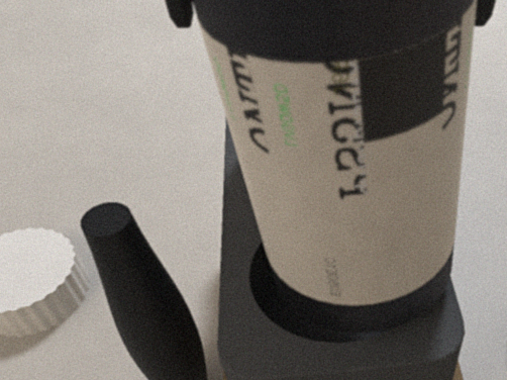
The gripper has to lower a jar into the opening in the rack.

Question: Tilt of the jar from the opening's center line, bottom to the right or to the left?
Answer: right

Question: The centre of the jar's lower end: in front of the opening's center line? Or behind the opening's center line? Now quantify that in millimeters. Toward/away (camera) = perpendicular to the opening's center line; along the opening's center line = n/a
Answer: 1.2 mm in front

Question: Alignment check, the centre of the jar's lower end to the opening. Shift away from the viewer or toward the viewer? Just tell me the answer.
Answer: away

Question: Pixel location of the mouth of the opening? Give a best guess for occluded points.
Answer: (338, 268)

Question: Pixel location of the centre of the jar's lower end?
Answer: (362, 264)

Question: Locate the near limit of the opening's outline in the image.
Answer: (338, 342)

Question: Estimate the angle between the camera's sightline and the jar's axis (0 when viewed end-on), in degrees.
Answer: 41.4

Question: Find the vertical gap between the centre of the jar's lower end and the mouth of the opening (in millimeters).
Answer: 2.8

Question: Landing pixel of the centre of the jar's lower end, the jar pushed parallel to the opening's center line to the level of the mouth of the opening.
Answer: (362, 272)

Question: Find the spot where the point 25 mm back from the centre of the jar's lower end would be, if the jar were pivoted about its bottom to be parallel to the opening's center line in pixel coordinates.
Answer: (363, 185)

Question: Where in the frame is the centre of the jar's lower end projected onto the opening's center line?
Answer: (338, 261)

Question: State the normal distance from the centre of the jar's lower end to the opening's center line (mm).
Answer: 6.1
